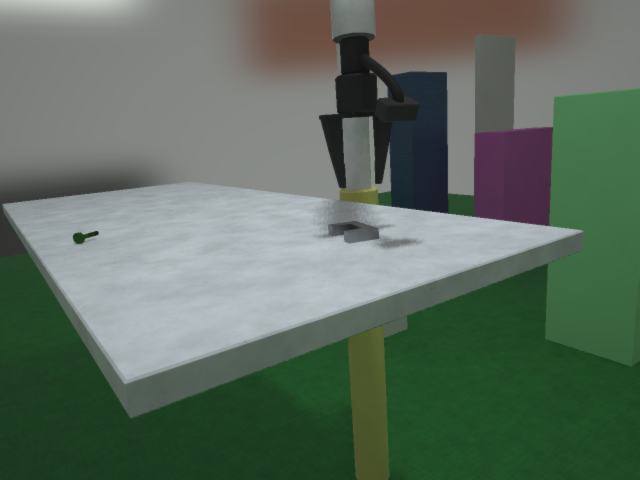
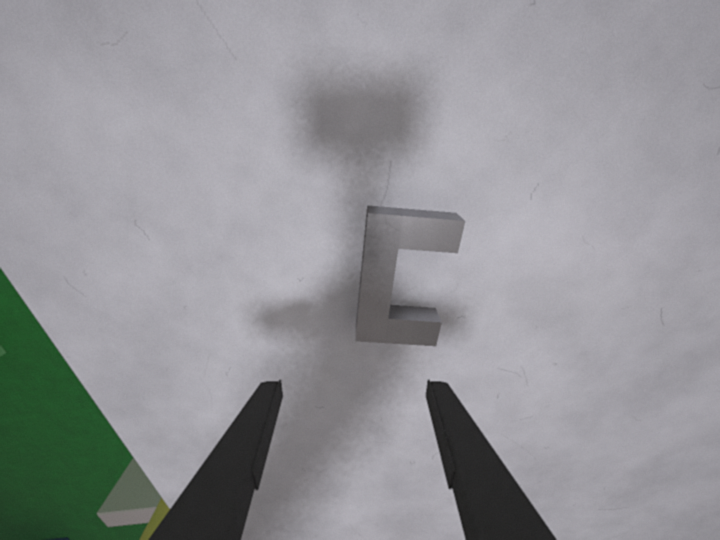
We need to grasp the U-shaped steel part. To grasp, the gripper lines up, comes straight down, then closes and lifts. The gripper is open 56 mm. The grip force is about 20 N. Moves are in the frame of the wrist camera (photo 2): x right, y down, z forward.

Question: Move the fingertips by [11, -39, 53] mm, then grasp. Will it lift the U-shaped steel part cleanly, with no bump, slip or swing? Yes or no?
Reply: Yes

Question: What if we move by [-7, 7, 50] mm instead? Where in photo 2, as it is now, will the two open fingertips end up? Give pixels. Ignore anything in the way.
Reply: [292, 367] and [395, 367]

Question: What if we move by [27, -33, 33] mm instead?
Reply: [354, 295] and [467, 295]
